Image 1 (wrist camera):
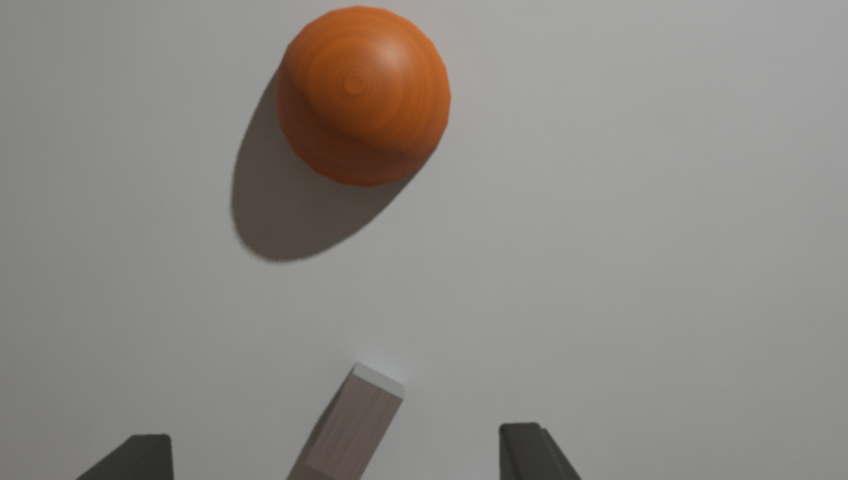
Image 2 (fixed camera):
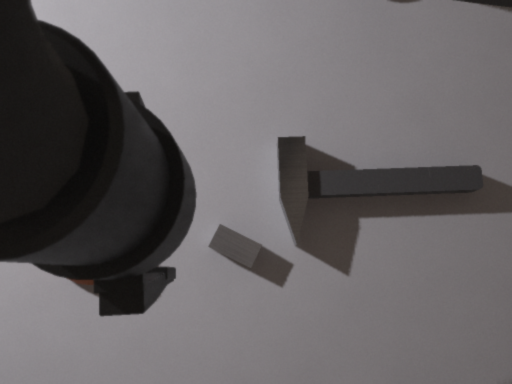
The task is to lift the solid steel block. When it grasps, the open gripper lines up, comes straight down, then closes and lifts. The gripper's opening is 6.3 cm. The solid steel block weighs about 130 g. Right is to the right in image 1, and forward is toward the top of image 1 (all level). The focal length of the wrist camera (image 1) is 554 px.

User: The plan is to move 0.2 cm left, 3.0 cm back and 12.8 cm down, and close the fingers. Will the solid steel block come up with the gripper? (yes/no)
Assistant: yes
